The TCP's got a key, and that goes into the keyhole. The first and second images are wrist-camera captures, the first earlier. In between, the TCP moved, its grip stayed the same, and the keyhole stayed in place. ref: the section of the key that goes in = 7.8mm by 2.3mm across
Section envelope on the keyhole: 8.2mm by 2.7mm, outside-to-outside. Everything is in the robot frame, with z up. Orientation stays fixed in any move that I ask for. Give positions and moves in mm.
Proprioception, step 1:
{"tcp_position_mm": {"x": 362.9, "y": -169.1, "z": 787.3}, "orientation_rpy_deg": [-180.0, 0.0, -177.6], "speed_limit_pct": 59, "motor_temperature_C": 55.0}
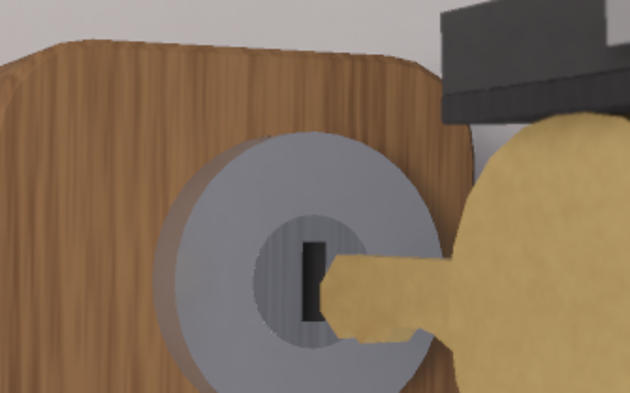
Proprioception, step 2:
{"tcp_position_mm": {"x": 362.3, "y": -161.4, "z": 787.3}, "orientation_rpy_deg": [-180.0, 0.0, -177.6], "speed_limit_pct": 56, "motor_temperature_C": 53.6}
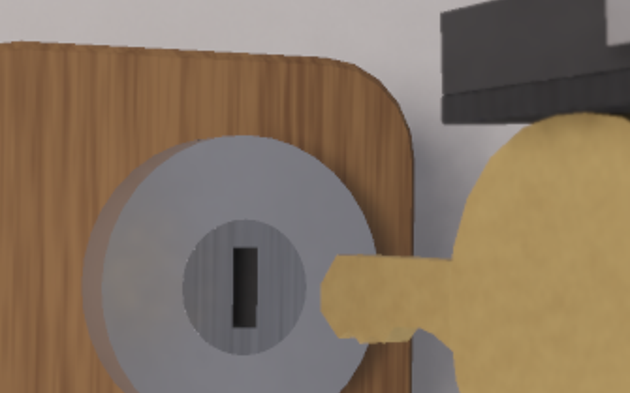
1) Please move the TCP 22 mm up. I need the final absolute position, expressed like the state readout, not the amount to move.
{"x": 362.3, "y": -161.4, "z": 809.3}
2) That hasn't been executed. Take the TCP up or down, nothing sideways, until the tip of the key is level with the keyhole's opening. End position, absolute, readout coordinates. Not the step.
{"x": 362.3, "y": -161.4, "z": 769.3}
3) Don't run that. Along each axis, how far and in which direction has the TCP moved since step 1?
{"x": -0.6, "y": 7.7, "z": 0.0}
